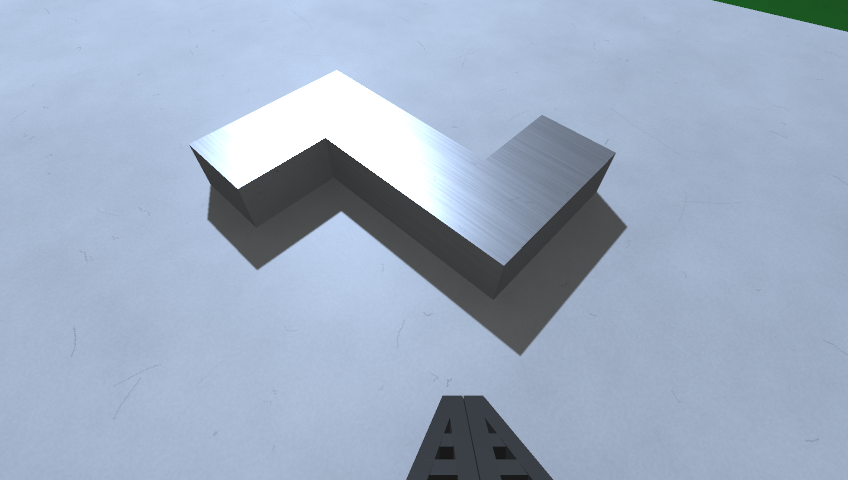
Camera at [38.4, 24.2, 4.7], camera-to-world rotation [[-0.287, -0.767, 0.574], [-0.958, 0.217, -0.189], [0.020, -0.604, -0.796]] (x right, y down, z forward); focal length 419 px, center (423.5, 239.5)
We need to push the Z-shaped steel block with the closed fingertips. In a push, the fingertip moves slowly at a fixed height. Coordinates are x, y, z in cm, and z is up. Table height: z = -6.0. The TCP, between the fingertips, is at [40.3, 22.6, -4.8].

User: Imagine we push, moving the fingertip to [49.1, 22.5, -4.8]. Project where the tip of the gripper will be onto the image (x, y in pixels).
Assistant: [376, 153]

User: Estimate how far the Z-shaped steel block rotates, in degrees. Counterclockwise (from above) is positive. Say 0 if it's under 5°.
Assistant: 0

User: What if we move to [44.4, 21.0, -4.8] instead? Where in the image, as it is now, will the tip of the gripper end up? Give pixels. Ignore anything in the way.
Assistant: [466, 255]

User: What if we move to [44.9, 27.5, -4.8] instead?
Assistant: [220, 295]
